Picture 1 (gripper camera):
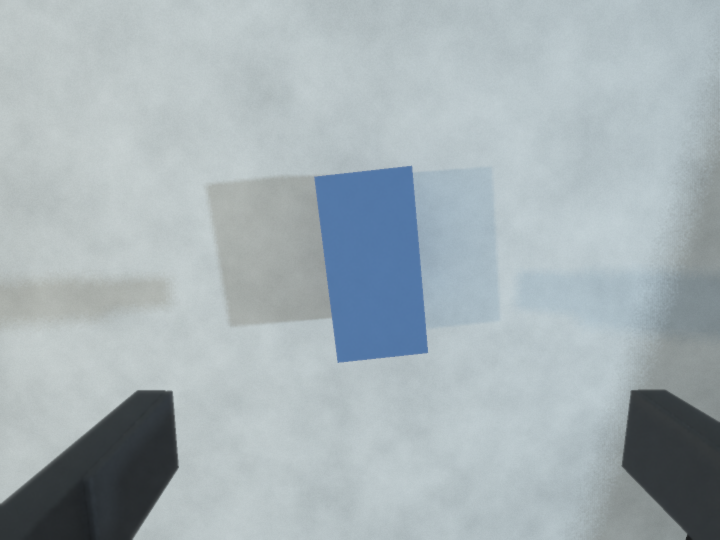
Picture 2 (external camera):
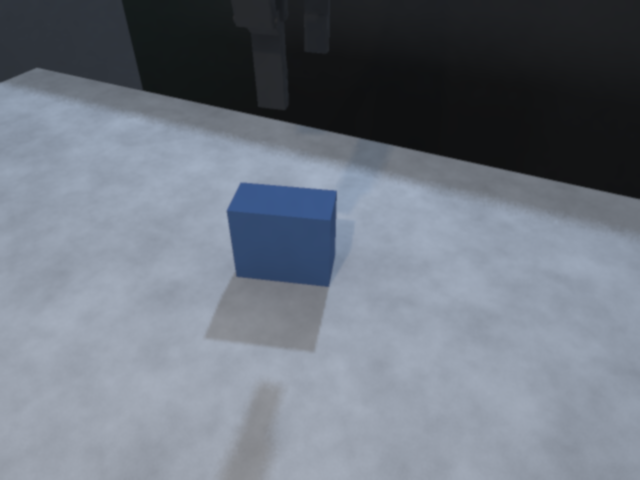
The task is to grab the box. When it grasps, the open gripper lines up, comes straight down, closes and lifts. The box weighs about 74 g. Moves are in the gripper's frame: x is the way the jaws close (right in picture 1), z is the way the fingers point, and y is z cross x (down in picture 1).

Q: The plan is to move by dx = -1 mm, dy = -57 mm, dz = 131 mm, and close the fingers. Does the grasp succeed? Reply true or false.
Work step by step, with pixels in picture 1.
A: Open fingertips: (276, 176) and (472, 177)
Their height above the table: 57 mm
Way in: clear.
The fingers overlap it by 21 mm from their tips.
Width at the pads: 43 mm
Once gripped, the pads press on it head-on.
Weight: about 74 g
Center of mass: (370, 256), 41 mm horizontally from the middle of where it's gripped
The pads can hold that.
Answer: true

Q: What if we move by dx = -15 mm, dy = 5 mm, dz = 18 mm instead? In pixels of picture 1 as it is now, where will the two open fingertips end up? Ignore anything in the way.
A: (148, 407) and (521, 407)

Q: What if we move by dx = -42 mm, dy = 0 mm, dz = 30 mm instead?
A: (68, 371) and (410, 371)

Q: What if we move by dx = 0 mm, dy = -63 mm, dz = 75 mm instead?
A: (249, 155) and (516, 156)

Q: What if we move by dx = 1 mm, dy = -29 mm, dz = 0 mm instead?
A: (172, 297) and (647, 297)
